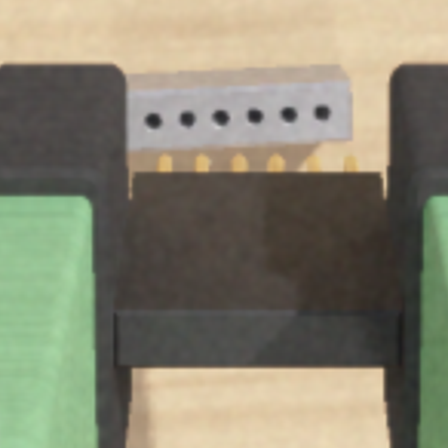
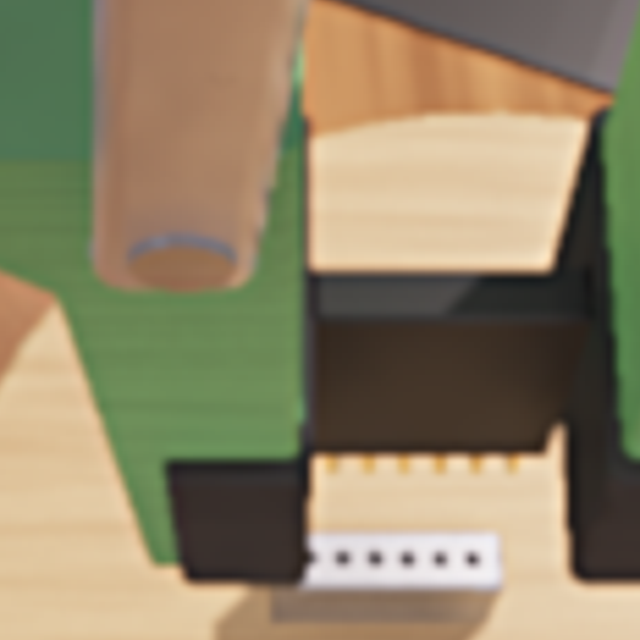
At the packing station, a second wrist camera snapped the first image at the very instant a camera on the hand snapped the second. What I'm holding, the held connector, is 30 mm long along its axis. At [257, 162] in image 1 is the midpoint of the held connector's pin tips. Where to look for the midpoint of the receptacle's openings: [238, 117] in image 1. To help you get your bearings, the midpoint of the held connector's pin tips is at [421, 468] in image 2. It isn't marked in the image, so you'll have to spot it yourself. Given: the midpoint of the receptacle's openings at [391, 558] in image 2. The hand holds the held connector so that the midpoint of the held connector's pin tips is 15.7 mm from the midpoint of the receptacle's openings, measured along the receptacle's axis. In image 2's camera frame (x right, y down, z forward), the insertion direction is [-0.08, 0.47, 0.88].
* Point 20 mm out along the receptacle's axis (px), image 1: [264, 177]
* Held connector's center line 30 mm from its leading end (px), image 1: [257, 337]
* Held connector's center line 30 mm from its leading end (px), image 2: [451, 295]
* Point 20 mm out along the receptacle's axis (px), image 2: [430, 441]
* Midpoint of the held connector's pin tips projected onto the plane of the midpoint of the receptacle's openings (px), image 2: [391, 557]
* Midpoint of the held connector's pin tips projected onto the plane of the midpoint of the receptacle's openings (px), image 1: [238, 116]
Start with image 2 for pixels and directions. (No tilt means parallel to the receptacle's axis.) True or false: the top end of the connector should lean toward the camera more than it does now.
False
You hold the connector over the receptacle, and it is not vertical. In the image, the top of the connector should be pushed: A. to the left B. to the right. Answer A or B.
B
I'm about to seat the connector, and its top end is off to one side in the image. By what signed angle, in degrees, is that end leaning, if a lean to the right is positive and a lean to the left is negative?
-3°
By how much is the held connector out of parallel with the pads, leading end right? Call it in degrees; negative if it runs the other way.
0
